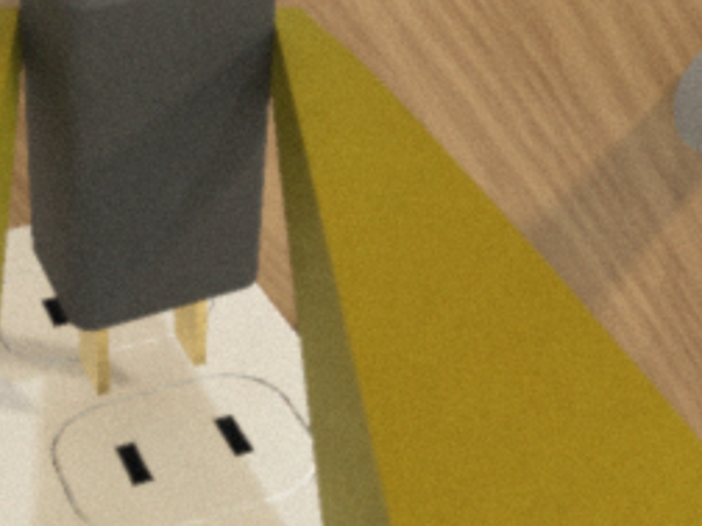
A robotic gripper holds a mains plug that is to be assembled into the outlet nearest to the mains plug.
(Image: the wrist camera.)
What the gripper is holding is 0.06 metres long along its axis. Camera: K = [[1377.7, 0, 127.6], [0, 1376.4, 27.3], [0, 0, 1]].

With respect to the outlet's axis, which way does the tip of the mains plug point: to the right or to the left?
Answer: left

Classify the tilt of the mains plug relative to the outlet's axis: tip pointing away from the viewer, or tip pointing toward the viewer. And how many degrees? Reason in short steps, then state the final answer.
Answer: If it were straight, the mains plug would be seen about 54° from end-on
It's seen about 44° from end-on
Its rear end leans 54 - 44 = 10° toward the viewer, so its tip points away from the viewer
So: 10° away

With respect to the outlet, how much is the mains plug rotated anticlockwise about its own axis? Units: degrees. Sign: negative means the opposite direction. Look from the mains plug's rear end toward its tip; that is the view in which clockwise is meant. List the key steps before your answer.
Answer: Across its tip, its midline runs from x=88, y=380 to x=195, y=348
Matched to the outlet, that would run from x=87, y=378 to x=196, y=350
So it's rolled about 3° anticlockwise
So: 3

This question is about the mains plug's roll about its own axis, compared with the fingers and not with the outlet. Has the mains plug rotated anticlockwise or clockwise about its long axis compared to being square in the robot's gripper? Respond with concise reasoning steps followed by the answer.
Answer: Across its tip, its midline runs from x=88, y=380 to x=195, y=348
Square in the fingers, that would run from x=85, y=364 to x=200, y=364
So it's rolled about 22° anticlockwise
So: anticlockwise

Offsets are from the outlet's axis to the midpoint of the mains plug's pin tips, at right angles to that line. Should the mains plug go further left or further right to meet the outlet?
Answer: right

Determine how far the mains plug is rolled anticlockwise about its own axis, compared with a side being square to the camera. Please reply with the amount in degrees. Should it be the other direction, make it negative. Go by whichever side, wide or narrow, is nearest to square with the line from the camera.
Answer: 23

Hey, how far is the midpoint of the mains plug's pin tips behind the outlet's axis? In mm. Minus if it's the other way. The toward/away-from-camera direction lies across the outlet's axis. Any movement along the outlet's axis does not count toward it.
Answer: 9.4

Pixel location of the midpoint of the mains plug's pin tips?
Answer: x=142, y=364

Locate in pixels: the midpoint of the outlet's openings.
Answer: x=184, y=449

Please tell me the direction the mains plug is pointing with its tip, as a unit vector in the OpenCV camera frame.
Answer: [0.00, 0.85, 0.53]

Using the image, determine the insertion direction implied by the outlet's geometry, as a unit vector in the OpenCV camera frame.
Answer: [0.07, 0.92, 0.39]

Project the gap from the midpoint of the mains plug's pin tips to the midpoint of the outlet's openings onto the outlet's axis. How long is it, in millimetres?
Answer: 5.8 mm

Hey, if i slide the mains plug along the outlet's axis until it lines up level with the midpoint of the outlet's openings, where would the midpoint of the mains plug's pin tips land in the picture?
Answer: x=145, y=402

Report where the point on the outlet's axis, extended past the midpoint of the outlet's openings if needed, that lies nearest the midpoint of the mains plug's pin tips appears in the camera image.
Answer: x=181, y=410
